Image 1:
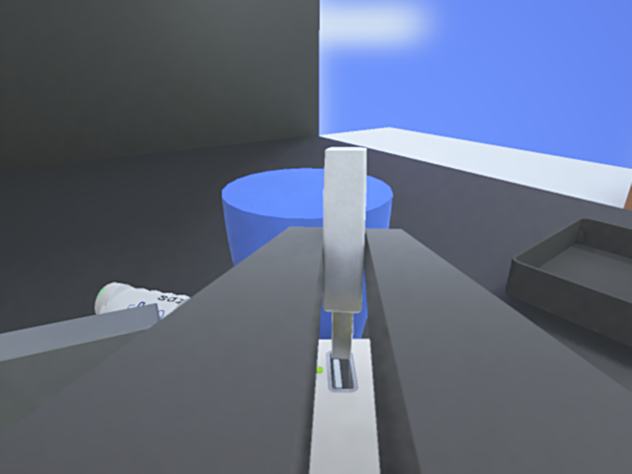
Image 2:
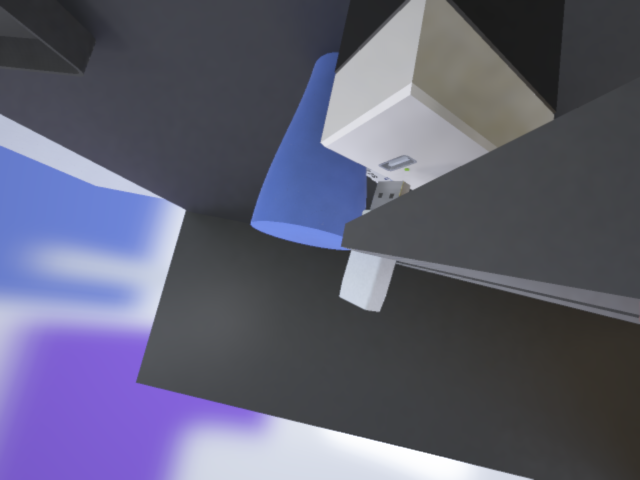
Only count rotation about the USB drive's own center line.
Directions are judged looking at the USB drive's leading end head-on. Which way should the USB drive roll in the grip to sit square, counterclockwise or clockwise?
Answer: clockwise
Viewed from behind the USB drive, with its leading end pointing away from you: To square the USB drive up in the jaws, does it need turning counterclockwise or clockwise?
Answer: counterclockwise
